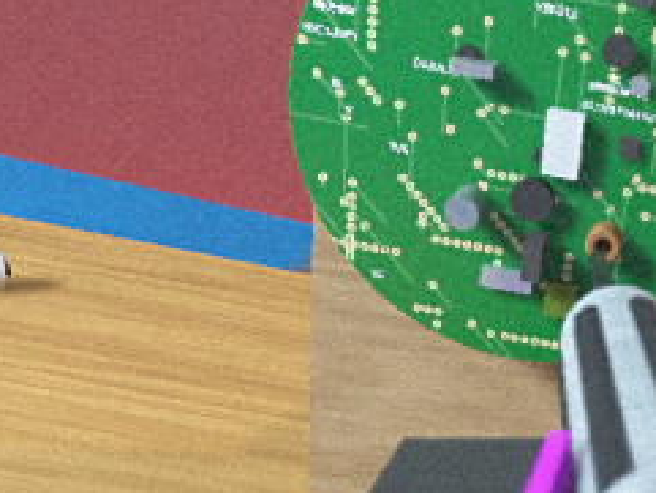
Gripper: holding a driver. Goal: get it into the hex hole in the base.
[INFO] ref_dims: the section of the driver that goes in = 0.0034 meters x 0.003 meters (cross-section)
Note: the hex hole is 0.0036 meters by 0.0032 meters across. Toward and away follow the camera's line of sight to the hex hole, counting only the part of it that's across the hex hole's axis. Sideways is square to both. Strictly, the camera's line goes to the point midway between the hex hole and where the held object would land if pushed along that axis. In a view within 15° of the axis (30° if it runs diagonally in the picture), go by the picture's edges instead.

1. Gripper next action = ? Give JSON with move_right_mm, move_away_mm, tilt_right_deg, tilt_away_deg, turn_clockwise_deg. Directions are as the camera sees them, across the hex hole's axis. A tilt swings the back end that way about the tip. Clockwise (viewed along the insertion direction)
{"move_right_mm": 0.0, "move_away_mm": 0.1, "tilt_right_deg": -8, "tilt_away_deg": 9, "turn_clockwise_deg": 11}
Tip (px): x=597, y=259
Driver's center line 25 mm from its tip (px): x=607, y=297
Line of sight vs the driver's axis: 13.3°
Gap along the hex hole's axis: 7.1 mm
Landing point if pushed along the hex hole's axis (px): x=603, y=246
